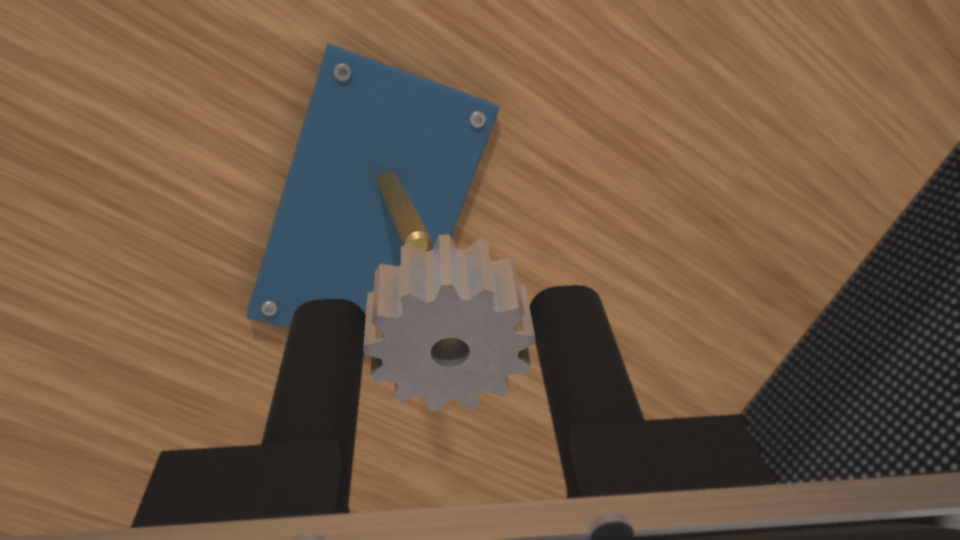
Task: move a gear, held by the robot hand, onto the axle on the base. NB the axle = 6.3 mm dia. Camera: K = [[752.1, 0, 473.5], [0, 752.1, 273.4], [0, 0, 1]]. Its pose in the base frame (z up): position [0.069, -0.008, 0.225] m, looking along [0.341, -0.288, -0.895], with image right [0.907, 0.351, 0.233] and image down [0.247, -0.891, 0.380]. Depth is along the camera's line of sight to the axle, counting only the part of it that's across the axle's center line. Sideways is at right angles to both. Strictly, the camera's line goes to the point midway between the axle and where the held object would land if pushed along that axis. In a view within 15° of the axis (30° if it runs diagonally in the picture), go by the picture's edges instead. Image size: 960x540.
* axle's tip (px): (419, 246)
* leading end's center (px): (447, 300)
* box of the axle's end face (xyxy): [410, 237, 427, 254]
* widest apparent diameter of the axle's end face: 17 px
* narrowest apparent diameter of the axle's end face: 16 px
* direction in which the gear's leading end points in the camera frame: [-0.06, -0.61, 0.79]
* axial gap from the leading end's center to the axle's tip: 31.9 mm
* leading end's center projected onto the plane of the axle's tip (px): (418, 241)
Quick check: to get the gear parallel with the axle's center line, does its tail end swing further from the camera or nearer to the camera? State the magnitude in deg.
nearer, 10°
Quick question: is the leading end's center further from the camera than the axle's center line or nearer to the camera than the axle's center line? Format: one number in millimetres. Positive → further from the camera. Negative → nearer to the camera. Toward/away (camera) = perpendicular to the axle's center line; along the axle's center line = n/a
-0.9
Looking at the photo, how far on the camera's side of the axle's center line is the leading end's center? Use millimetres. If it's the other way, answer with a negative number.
+0.9
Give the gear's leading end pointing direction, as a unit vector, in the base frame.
[0.06, 0.29, -0.96]
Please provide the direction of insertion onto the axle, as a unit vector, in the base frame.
[0.00, 0.00, -1.00]
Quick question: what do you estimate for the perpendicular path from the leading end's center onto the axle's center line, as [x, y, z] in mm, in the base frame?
[0.4, -0.9, 0.0]
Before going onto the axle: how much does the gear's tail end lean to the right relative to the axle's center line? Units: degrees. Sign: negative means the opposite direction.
-14
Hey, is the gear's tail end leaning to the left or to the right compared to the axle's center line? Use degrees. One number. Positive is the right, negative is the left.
-14
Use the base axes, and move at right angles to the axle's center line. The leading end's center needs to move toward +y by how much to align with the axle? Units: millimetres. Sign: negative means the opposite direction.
-0.9
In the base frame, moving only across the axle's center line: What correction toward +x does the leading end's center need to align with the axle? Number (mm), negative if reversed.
+0.4
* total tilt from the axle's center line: 17°
